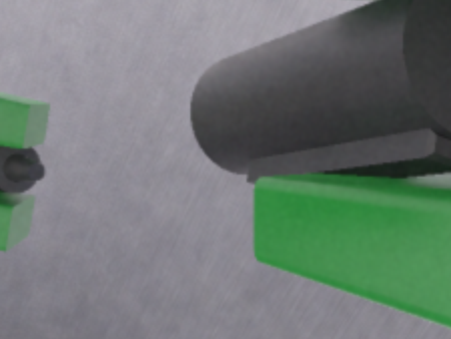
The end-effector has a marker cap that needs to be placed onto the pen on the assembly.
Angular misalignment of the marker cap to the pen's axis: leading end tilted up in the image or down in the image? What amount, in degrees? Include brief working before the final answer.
Leading end at (242, 115)
30 mm back along its center line: (392, 75)
If it were straight, that would be at (408, 121)
The difference has a component of 42.4 px up in the image
At about 10.53 px/mm, that's 42.4 / 10.53 = 4.0 mm
Its back end leans asin(4.0 / 30) = 8° that way, so its leading end points down in the image
Answer: Down, 8°
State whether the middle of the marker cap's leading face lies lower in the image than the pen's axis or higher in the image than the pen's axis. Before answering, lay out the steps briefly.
Leading end at (242, 115), pen at (36, 171)
Gap along the axis ≈ 68.0 mm
Pushed straight on, it lands at (45, 108)
Its miss has a component of 64.2 px up in the image
Scale that way ≈ 5.61 px/mm
Offset = 64.2 / 5.61 = 11.4 mm
Answer: Higher
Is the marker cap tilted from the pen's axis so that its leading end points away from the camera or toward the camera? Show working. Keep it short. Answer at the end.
Leading end at (242, 115)
30 mm back along its center line: (392, 75)
If it were straight, that would be at (408, 121)
The difference has a component of 17.9 px toward the camera
At about 8.18 px/mm, that's 17.9 / 8.18 = 2.2 mm
Its back end leans asin(2.2 / 30) = 4° that way, so its leading end points away from the camera
Answer: Away
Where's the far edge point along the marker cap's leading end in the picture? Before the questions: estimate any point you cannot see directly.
(293, 121)
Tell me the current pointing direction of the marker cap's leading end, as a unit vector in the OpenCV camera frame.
[-0.45, 0.20, 0.87]
